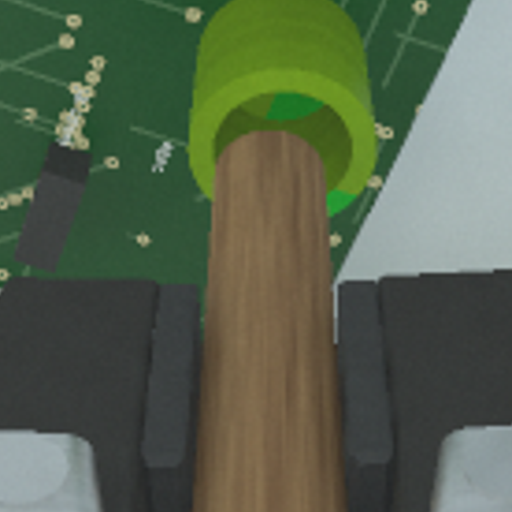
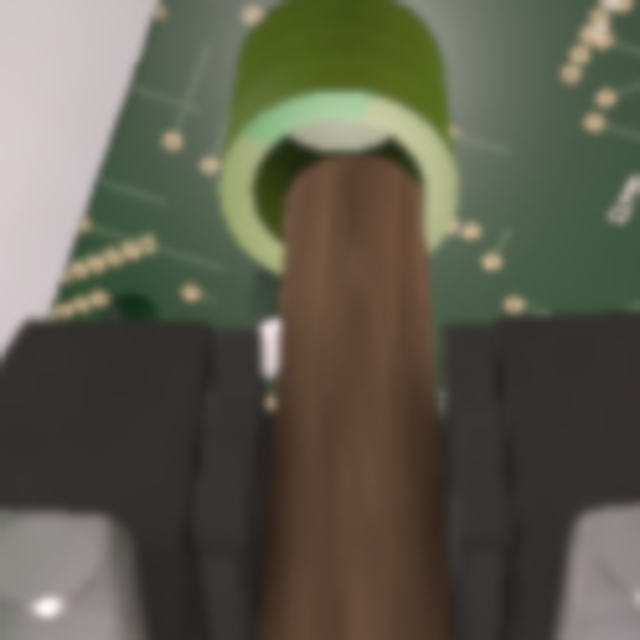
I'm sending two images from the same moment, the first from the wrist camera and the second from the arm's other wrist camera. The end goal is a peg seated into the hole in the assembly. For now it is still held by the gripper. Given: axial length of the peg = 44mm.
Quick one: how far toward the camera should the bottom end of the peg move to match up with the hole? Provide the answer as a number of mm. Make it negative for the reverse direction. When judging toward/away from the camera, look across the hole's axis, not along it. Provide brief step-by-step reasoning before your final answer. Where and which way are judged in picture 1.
Picture 1: tip at (269, 168), hole at (282, 151)
Picture 2: tip at (355, 201), hole at (338, 193)
Let g be the gap along the axis, d the offset away from picture 1's camera, and s the offset to the right in picture 1
s ≈ -1.0 mm
In picture 1 it looks 1.3 mm out along the axis: 0.54 g + 0.84 d + 0.01 s = 1.3
In picture 2 it looks 0.5 mm out along the axis: 0.56 g - 0.83 d + 0.02 s = 0.5
Solving: g = 1.7 mm, d = 0.5 mm
=> 0.5

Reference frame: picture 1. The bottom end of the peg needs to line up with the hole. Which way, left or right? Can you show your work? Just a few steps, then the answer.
Tip at (269, 168), hole at (282, 151)
Gap along the axis ≈ 1.6 mm
Pushed straight in, it lands at (269, 156)
Its miss has a component of 13.0 px left
Scale that way ≈ 12.79 px/mm
Offset = 13.0 / 12.79 = 1.0 mm
=> Right
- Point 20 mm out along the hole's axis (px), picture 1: (285, 318)
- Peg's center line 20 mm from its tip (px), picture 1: (269, 340)
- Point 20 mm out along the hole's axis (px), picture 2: (335, 407)
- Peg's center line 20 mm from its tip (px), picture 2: (355, 420)
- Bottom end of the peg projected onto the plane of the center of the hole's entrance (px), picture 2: (355, 187)
